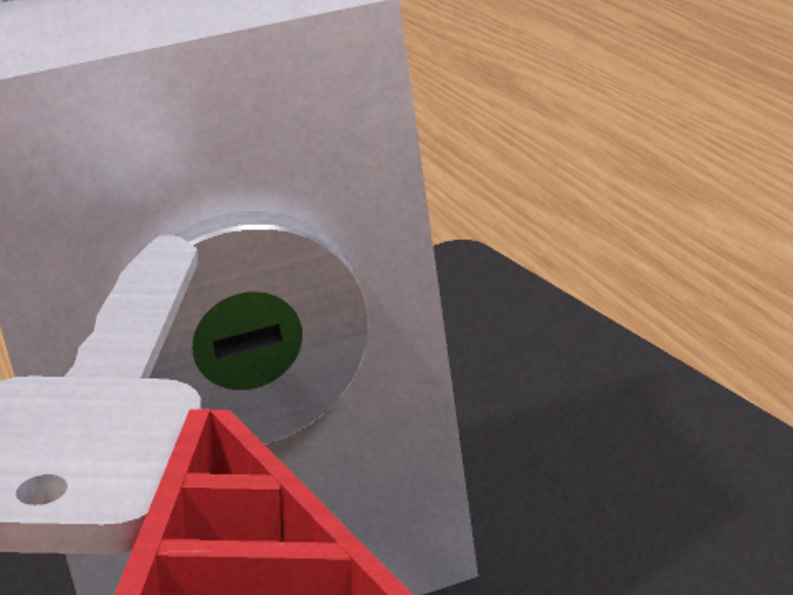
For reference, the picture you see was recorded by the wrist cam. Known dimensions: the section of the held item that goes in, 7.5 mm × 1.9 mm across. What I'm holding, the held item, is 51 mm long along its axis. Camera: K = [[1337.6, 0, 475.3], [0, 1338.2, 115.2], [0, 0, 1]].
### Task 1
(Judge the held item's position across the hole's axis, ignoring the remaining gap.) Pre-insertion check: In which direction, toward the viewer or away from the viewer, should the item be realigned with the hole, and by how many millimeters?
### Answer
Away from the viewer, 18 mm
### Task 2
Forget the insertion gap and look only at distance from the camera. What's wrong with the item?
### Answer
Too close to the camera.
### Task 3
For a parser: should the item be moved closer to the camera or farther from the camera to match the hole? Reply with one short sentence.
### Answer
It should be moved farther from the camera.
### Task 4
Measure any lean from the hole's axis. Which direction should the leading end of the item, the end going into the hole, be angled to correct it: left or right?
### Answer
left
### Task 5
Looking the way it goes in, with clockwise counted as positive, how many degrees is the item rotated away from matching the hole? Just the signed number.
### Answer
+8
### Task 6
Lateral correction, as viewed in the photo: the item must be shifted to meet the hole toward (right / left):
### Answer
Right
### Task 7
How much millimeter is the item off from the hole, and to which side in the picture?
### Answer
5 mm to the left
